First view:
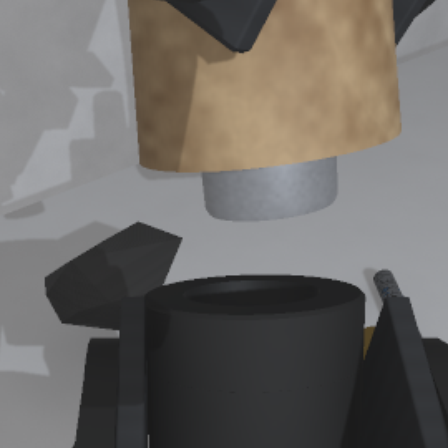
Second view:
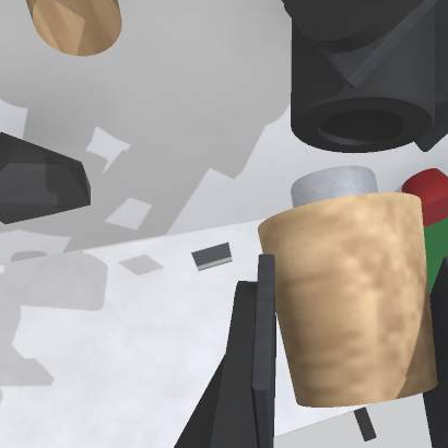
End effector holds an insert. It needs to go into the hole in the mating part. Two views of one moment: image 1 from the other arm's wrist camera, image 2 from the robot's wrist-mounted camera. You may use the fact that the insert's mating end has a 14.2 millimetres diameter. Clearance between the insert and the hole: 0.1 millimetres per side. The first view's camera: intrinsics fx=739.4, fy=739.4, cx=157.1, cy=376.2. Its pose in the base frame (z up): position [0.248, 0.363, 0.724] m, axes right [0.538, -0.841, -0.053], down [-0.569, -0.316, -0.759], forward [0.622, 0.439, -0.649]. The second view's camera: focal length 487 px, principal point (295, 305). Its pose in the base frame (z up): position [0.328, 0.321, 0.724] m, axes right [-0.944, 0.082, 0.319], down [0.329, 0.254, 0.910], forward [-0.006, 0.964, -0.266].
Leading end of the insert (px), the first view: (270, 205)
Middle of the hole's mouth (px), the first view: (251, 291)
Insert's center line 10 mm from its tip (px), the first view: (263, 108)
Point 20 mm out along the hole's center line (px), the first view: (249, 92)
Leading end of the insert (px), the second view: (332, 180)
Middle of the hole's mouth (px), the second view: (361, 128)
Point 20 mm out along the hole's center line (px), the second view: (360, 248)
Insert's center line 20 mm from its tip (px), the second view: (350, 299)
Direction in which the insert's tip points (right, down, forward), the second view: [-0.15, -0.99, 0.05]
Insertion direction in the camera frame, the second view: [0.01, -1.00, 0.04]
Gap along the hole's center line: 8.7 mm
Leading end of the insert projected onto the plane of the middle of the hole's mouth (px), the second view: (332, 129)
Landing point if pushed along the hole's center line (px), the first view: (271, 284)

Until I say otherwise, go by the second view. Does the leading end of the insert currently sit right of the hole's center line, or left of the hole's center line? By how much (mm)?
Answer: 4.8 mm left

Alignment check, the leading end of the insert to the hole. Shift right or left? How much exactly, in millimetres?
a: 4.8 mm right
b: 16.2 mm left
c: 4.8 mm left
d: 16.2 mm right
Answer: a

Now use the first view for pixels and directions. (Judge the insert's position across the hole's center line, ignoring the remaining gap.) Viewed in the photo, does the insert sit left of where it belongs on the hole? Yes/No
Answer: No
